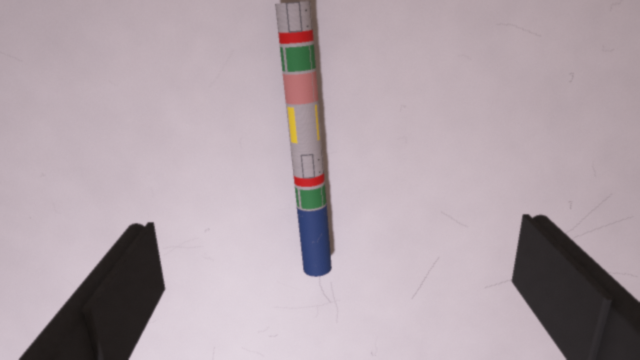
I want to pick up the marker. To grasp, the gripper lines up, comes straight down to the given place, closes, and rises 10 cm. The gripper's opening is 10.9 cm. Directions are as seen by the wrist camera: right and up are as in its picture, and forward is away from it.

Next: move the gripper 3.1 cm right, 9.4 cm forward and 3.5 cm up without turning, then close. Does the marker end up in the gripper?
Yes.
